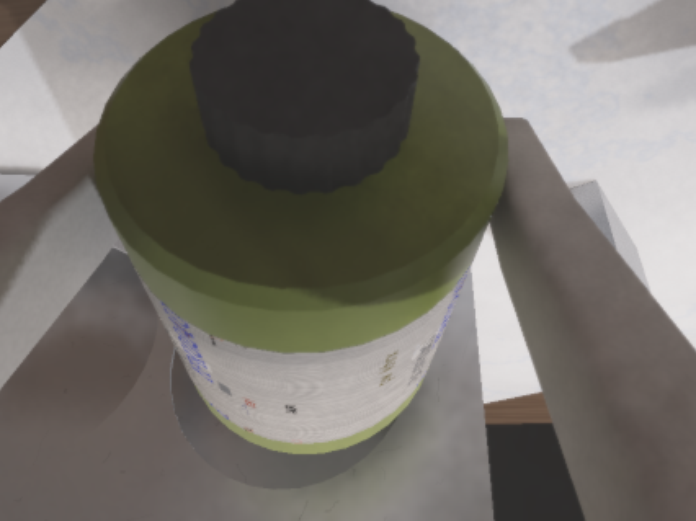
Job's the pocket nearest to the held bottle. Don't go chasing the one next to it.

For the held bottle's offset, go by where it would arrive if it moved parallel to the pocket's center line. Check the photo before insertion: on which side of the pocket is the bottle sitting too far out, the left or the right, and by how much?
The right, 6.9 mm
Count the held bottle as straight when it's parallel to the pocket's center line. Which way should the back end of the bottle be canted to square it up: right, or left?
It should be canted left.
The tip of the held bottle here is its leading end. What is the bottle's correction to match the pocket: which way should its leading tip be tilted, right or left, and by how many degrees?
Right, 3 degrees
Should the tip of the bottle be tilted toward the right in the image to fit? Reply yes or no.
yes
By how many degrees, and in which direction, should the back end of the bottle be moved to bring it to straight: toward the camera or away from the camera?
3°, away from the camera
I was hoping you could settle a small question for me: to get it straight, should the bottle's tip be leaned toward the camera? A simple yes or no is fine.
Yes
